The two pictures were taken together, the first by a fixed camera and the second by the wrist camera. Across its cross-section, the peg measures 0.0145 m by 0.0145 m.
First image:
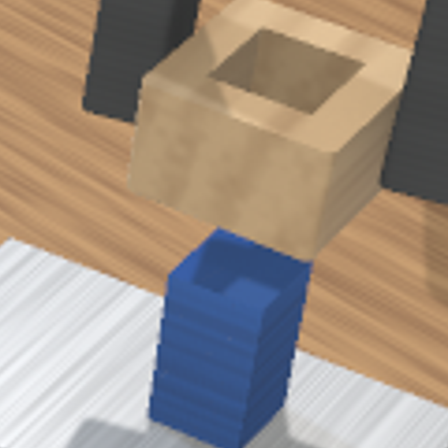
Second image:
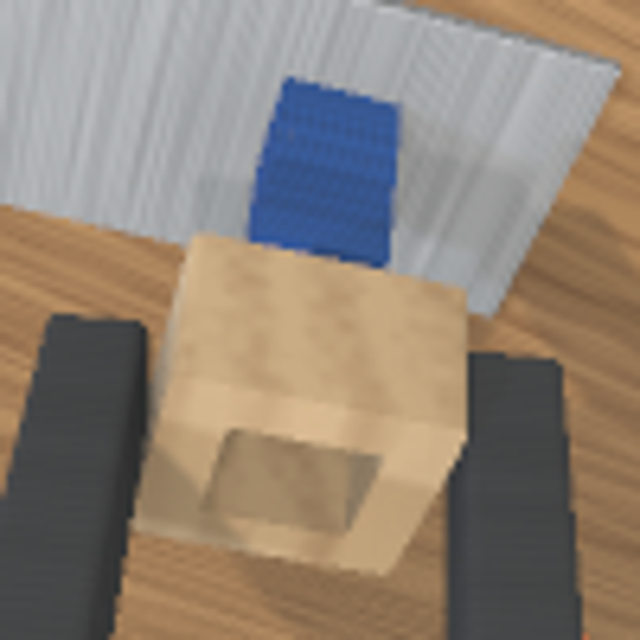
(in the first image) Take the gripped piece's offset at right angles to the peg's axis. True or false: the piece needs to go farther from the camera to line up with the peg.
False

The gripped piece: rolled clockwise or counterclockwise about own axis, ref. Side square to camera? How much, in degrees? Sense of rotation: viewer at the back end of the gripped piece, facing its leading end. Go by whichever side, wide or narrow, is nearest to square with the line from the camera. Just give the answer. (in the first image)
22.1° clockwise

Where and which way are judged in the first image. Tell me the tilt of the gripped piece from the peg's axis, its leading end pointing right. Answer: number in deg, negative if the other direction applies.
-1.1

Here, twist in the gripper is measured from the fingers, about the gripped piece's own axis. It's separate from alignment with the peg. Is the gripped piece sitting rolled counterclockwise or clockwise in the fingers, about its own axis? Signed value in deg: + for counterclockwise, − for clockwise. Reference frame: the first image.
-10.5
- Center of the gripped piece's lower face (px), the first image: (264, 178)
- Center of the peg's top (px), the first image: (240, 267)
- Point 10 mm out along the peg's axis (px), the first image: (251, 207)
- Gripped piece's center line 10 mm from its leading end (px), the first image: (276, 117)
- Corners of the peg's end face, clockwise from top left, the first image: (168, 274), (219, 226), (313, 261), (263, 310)
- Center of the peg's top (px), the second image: (308, 290)
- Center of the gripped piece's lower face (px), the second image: (301, 343)
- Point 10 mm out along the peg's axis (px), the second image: (300, 359)
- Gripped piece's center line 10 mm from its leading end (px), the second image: (294, 421)
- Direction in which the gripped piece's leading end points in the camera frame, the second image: [0.01, -0.79, 0.61]
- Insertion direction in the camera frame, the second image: [0.03, -0.77, 0.64]
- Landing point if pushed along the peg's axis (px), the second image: (311, 259)
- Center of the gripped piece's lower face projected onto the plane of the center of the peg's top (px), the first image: (251, 249)
